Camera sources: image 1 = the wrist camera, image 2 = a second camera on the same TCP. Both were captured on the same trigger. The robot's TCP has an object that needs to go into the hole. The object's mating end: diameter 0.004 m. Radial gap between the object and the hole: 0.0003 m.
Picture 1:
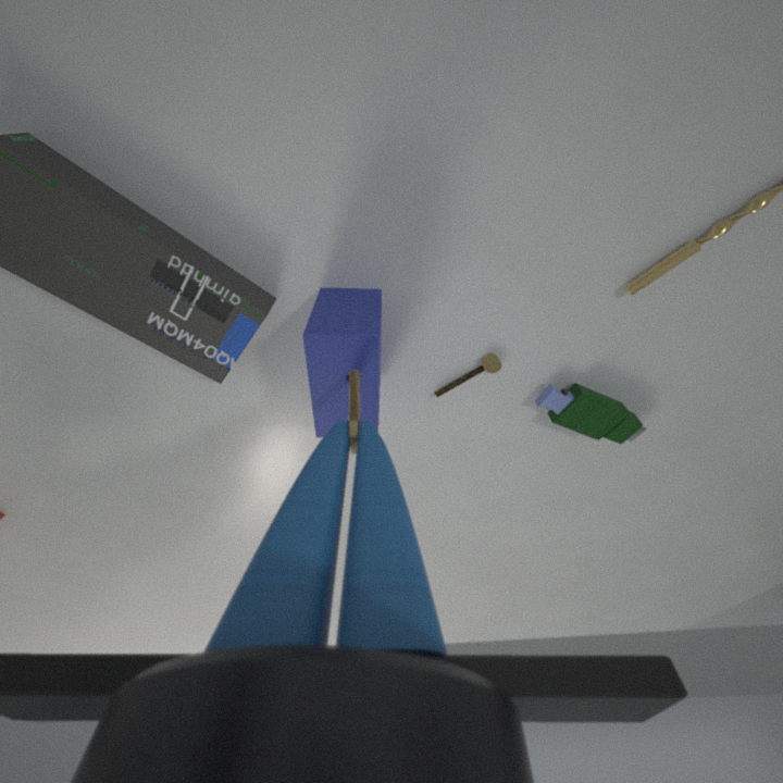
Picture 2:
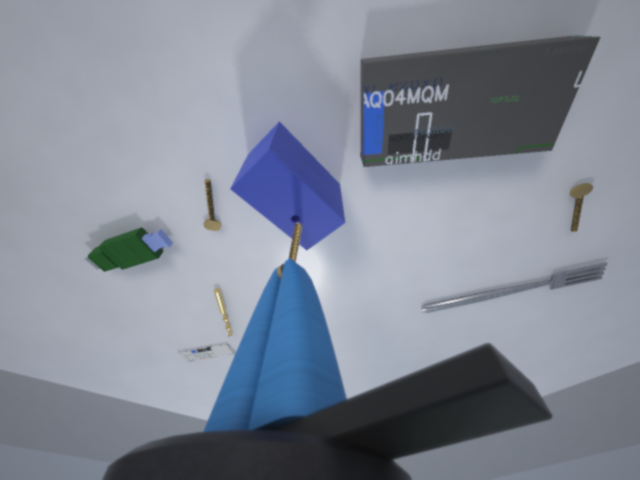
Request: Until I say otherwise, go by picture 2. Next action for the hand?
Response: Tilt the object's rear end 3° right and 3° toward the camera, pivoting on its leading end. Move the object 1.8 mm left and 3.0 mm toward the camera. Then push it straight in.
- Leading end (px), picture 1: (354, 373)
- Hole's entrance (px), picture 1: (352, 378)
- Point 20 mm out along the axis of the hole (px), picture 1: (347, 411)
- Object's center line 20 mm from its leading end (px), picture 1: (354, 406)
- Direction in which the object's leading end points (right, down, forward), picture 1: [-0.08, -0.62, 0.78]
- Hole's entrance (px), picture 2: (295, 219)
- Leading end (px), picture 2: (298, 225)
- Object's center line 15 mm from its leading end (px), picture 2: (294, 244)
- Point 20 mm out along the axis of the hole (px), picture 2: (292, 243)
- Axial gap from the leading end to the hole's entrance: 1.0 mm
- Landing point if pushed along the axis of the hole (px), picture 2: (298, 224)
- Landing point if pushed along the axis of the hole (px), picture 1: (354, 372)
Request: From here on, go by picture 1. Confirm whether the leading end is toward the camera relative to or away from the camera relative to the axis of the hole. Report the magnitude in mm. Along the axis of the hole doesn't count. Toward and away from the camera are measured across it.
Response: 3.4 mm toward
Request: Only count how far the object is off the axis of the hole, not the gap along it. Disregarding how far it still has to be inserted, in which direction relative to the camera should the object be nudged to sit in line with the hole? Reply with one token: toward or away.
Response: away
